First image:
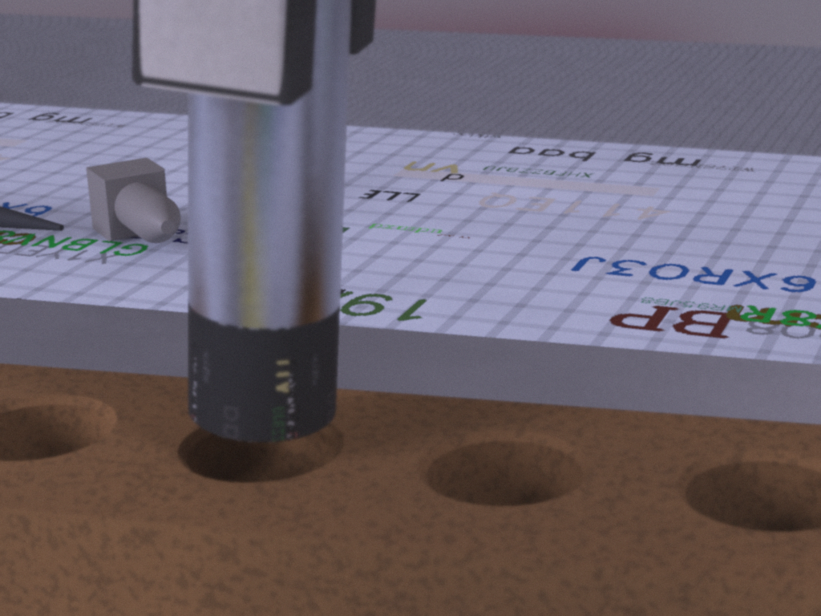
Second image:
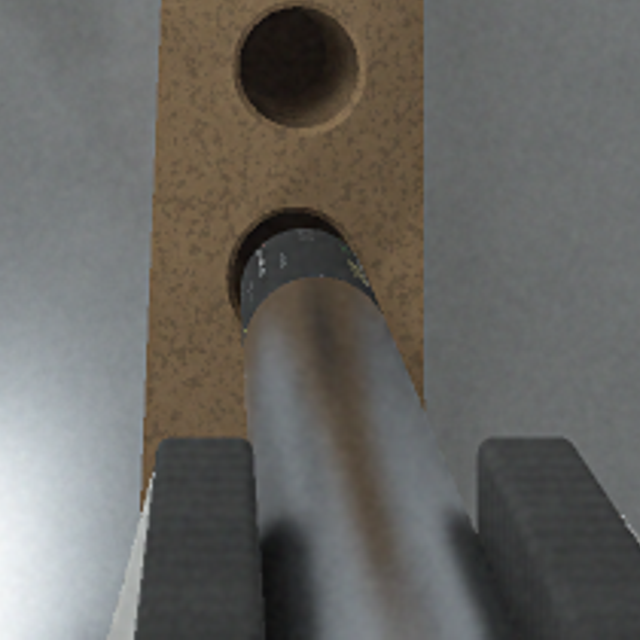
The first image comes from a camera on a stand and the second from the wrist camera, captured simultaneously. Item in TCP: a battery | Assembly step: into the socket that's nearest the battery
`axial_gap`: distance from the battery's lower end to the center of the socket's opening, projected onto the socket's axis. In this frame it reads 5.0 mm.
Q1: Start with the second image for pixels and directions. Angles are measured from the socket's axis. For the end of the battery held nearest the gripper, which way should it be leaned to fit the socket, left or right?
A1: right

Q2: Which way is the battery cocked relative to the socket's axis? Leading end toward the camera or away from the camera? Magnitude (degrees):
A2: Toward, 5°

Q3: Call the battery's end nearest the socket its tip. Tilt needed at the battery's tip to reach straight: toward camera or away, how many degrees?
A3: Away, 5°

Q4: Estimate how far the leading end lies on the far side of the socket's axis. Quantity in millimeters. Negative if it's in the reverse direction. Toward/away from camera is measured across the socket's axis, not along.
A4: 0

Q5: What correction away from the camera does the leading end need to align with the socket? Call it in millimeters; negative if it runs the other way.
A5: 0

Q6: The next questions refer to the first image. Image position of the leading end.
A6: (262, 411)

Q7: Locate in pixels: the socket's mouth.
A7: (261, 445)

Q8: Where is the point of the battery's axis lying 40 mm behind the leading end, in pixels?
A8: (267, 139)

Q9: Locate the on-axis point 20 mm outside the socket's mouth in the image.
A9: (251, 314)

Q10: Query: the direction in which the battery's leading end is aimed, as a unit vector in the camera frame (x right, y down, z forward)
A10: [-0.05, 0.93, 0.37]

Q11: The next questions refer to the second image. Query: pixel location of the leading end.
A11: (304, 292)

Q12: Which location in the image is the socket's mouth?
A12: (295, 278)

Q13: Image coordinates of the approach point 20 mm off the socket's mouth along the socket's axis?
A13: (310, 331)

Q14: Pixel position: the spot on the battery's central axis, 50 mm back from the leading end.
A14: (364, 553)

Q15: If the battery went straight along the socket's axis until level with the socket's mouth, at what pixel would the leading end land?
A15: (300, 280)

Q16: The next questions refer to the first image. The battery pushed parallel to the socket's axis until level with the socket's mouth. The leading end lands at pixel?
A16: (264, 443)
